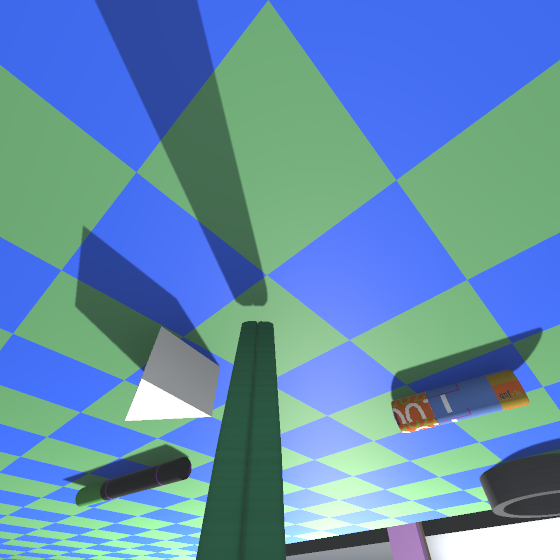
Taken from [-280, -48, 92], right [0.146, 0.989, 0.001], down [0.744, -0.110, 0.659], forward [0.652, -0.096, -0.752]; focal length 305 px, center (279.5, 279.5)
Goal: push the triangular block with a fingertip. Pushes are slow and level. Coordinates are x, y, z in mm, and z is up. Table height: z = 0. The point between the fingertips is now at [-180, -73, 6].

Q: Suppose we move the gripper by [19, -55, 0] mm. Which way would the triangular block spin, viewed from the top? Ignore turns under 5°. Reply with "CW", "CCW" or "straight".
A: CCW
